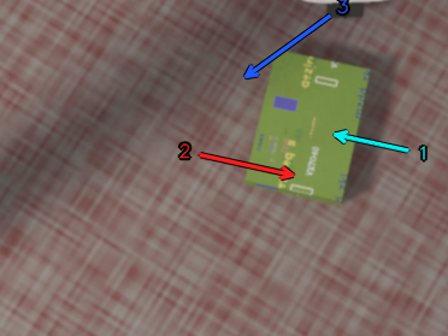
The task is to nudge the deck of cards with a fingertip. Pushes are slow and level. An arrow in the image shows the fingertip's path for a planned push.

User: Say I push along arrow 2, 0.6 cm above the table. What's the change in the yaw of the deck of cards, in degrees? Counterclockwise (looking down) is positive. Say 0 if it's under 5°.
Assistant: 34
